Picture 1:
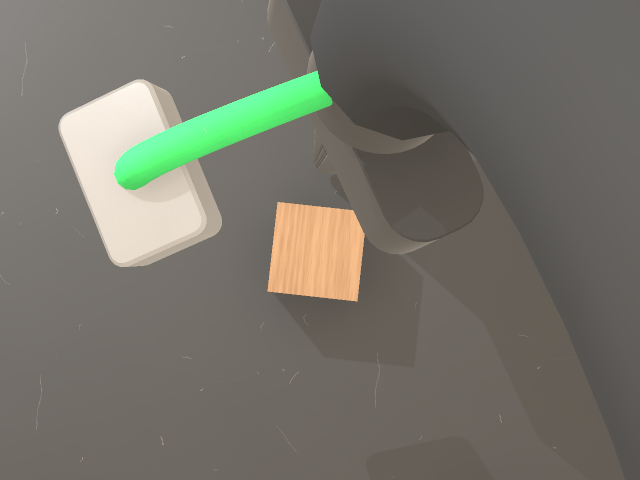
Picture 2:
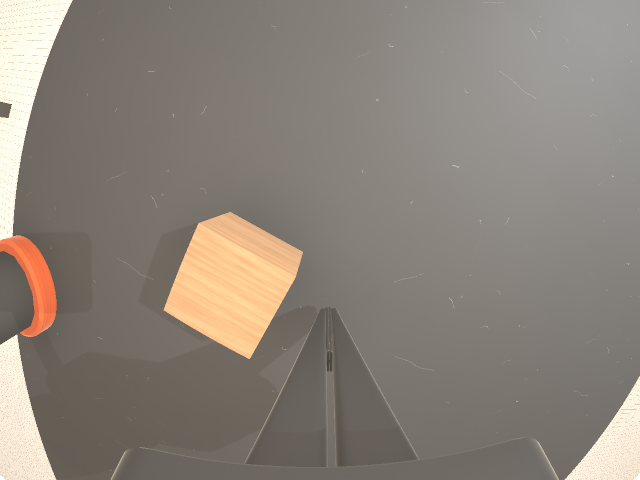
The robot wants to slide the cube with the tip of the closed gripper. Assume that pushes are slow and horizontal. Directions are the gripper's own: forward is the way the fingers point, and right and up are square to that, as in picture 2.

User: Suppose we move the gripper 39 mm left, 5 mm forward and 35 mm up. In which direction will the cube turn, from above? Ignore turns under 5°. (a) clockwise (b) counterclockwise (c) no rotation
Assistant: b

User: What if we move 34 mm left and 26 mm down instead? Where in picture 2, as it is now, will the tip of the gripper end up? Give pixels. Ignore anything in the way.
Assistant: (274, 351)

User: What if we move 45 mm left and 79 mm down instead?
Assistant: (268, 404)
